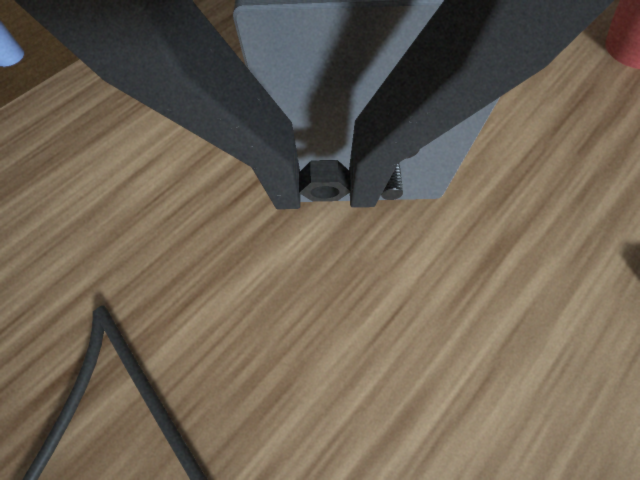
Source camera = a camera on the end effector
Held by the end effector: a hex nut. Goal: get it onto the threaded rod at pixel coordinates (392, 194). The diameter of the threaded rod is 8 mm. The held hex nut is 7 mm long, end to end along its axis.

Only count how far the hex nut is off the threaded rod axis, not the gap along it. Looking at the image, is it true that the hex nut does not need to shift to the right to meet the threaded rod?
No
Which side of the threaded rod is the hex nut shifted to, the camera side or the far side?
The camera side, 26 mm.
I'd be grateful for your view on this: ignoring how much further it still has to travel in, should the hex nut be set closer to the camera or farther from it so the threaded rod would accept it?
farther
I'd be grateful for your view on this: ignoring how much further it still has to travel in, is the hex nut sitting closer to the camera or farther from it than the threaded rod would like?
closer
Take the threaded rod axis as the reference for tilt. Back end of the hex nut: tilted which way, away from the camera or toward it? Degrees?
Away from the camera, 7°
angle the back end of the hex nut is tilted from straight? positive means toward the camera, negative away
-7°
